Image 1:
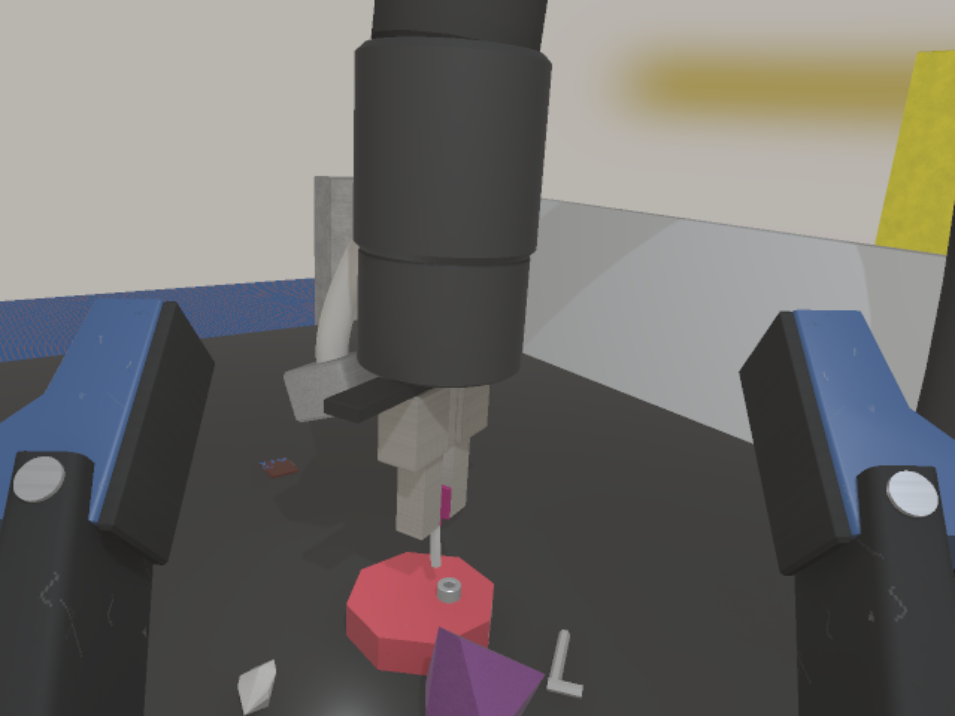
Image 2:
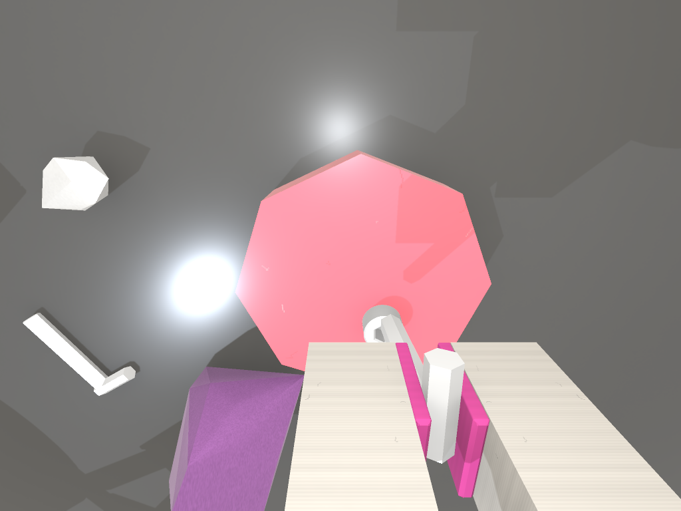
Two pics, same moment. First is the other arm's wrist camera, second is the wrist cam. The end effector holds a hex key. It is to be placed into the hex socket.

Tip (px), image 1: [436, 565]
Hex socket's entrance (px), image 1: [449, 584]
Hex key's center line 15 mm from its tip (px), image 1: [435, 535]
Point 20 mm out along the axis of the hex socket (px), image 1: [451, 545]
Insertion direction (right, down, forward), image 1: [-0.06, 0.96, 0.28]
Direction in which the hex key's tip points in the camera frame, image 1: [0.01, 0.98, 0.19]
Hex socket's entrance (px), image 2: [384, 334]
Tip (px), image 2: [389, 323]
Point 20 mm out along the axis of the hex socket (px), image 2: [396, 390]
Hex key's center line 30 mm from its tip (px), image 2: [429, 414]
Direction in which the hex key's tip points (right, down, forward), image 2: [-0.05, -0.27, 0.96]
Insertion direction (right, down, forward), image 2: [0.00, -0.37, 0.93]
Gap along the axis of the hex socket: 6.6 mm
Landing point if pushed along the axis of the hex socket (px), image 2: [386, 309]
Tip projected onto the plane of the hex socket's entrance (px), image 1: [435, 578]

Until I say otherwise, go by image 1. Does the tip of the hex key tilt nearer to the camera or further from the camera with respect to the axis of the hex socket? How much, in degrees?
Nearer, 5.5°

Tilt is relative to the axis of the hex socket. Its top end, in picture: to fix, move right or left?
right

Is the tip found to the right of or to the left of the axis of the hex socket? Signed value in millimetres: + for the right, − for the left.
-6.5

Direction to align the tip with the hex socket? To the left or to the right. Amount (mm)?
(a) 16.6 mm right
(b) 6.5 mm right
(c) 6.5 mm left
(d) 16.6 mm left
b

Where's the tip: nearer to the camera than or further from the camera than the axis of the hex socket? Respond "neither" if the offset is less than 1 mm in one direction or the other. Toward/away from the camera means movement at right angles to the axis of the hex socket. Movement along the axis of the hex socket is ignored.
Further

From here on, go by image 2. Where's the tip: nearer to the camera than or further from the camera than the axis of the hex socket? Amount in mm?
Nearer, 7.4 mm

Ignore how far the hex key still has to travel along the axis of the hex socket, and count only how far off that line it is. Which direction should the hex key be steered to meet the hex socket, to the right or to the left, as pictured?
It should be steered to the left.
